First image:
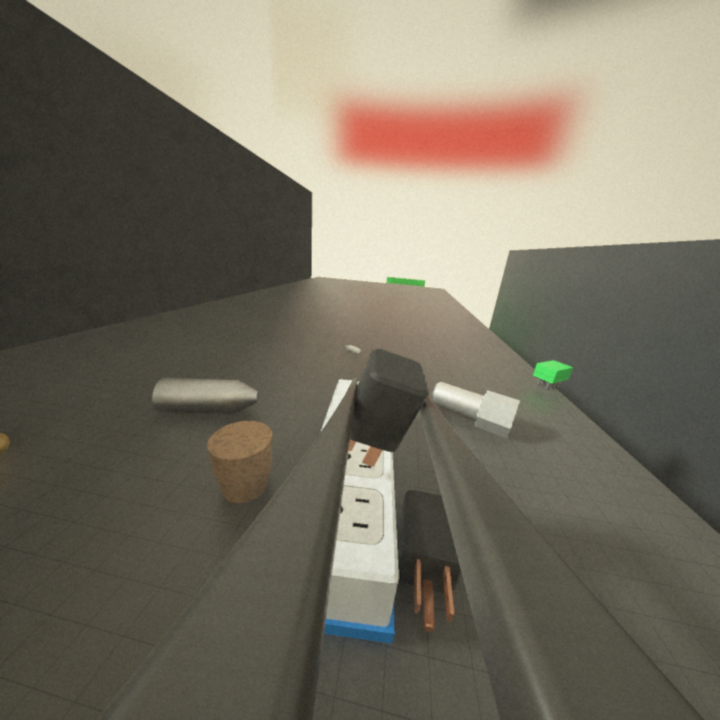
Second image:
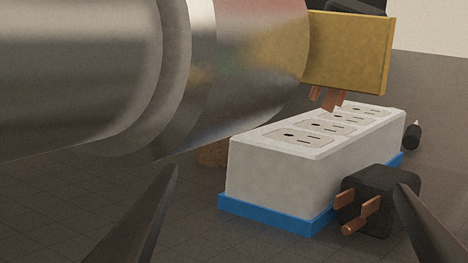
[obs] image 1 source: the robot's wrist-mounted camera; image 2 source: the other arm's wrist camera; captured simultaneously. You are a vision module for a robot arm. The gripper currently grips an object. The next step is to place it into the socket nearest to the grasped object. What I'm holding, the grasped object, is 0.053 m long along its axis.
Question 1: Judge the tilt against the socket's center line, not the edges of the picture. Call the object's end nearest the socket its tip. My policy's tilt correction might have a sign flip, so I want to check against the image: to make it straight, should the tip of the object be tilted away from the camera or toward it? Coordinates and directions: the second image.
The tip should be tilted toward the camera.
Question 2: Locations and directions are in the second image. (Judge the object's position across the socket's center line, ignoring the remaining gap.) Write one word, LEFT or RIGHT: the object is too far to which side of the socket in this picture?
LEFT
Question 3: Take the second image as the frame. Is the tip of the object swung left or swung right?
It's swung left.
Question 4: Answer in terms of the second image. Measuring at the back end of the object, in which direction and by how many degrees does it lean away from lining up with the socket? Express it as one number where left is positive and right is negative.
-12.0°
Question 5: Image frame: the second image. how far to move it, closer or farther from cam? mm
farther, 11.7 mm
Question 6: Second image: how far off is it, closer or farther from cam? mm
closer, 11.7 mm
